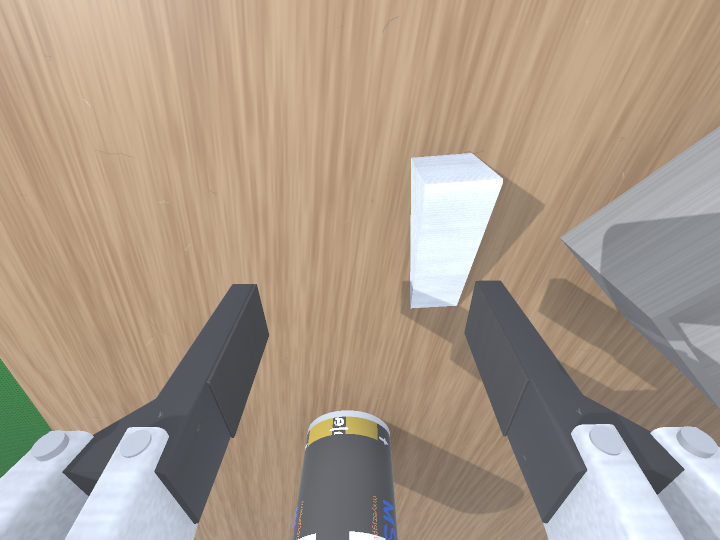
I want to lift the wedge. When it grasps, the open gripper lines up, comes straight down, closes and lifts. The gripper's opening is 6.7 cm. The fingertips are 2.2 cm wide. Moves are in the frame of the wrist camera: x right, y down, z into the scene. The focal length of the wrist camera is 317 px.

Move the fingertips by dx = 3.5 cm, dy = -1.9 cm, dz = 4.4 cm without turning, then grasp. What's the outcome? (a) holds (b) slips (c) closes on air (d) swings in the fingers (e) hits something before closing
a

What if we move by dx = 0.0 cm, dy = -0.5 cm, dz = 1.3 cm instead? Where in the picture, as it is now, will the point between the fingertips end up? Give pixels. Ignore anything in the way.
(364, 292)

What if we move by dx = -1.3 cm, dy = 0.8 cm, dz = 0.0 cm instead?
(327, 334)

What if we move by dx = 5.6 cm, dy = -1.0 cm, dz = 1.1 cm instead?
(520, 277)
